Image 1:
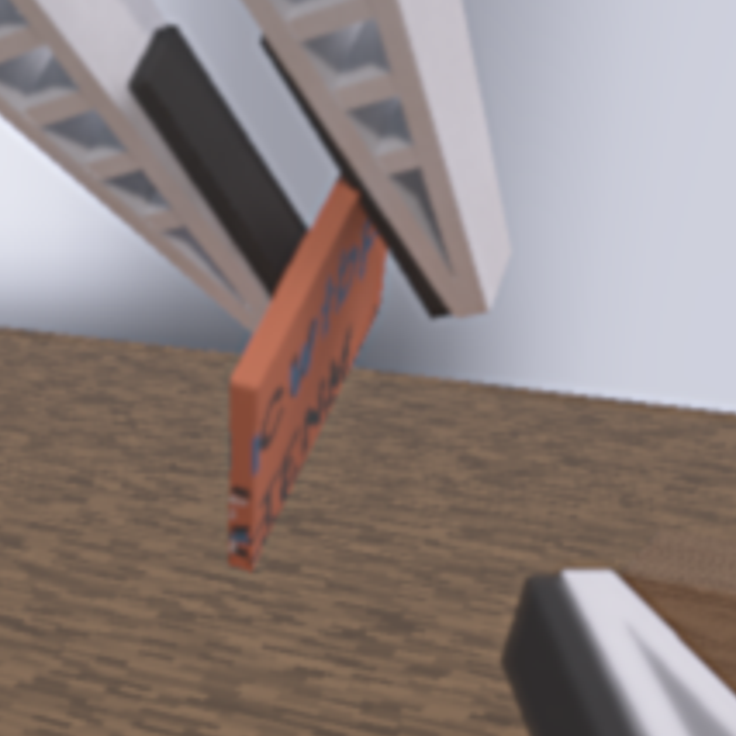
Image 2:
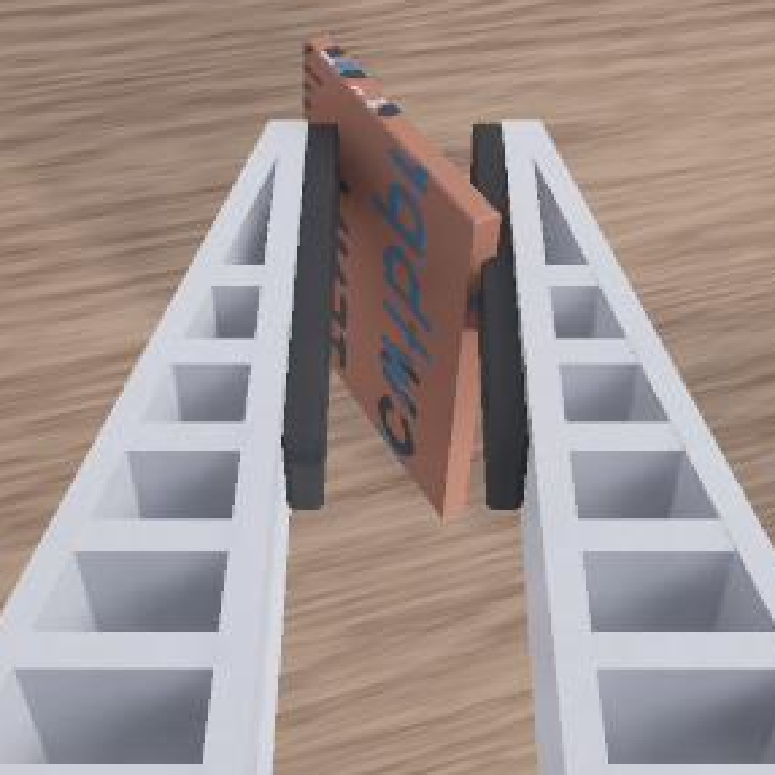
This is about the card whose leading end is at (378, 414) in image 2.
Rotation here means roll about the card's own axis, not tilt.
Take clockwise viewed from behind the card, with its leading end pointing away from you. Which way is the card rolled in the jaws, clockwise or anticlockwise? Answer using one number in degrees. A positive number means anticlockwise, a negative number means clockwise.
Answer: 31

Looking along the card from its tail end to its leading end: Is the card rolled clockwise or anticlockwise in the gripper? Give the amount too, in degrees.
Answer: 31° anticlockwise

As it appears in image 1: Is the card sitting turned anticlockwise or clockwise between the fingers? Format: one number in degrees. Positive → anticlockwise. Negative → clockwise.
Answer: -31

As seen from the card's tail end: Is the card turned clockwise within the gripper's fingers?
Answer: no
